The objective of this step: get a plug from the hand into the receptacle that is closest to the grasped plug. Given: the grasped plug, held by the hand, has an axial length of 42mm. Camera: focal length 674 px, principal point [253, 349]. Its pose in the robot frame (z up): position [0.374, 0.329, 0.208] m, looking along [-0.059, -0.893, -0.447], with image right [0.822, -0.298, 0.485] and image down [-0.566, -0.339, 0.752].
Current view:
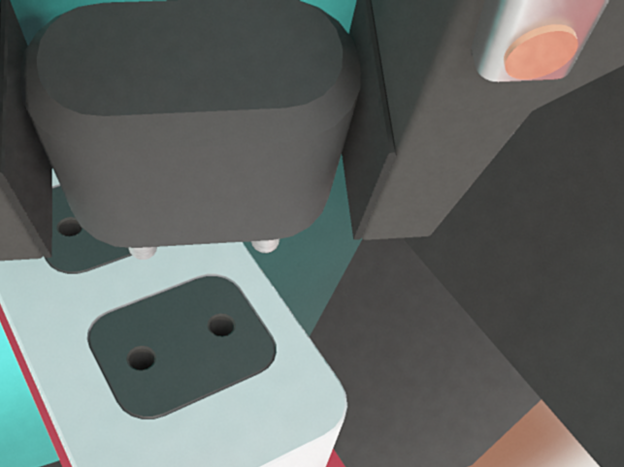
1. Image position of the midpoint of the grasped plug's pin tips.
[204, 244]

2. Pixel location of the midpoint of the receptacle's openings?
[182, 341]

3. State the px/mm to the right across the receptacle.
4.7

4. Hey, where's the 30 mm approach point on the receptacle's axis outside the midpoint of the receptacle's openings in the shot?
[178, 248]

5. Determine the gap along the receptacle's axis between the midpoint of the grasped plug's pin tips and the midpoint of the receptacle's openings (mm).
41

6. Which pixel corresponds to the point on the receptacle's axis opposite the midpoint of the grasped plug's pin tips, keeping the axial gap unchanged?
[175, 202]

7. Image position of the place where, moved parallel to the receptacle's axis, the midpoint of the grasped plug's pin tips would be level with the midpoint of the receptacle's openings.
[204, 377]

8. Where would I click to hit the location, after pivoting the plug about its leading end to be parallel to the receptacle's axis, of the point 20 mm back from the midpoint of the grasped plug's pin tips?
[204, 143]

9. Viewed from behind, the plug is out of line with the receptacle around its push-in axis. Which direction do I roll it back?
Counterclockwise

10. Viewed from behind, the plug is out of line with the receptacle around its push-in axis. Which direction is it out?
Clockwise

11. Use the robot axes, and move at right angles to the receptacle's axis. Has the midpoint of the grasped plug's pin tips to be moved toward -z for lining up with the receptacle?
yes

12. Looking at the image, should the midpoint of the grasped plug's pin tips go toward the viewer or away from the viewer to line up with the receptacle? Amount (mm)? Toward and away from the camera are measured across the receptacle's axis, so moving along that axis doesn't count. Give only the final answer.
9 mm away

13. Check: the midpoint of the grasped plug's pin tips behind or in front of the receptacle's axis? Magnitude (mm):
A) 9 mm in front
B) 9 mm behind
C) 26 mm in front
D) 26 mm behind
A

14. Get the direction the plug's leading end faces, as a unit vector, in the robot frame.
[-0.25, -0.94, -0.23]

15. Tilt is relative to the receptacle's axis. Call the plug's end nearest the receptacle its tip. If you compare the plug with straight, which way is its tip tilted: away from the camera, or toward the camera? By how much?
Away from the camera, 16 degrees

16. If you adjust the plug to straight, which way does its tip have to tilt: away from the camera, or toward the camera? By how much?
Toward the camera, 16 degrees

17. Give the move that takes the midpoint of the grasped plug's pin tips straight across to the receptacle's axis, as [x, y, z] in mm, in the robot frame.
[-0.1, 0.0, -10.2]

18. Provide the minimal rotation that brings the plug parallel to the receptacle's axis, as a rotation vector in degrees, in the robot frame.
[-12, 5, -9]
